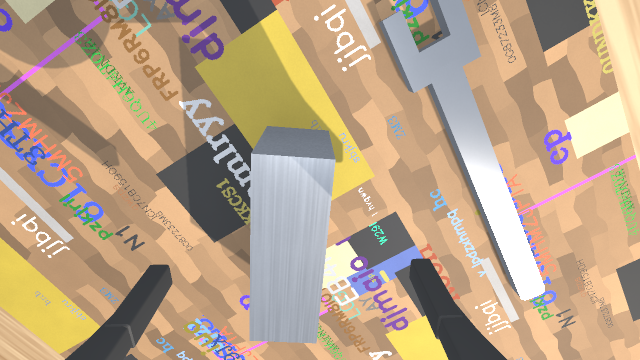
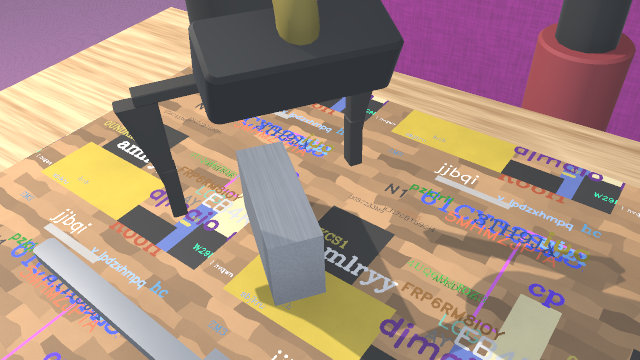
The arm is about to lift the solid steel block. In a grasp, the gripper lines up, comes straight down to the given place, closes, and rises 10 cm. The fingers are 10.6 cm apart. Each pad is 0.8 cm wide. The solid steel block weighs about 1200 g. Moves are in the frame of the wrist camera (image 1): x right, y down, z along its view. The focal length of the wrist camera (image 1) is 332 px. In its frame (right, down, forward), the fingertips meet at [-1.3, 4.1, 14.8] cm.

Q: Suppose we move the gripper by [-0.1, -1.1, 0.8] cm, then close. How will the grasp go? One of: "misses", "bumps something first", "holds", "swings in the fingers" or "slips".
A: holds
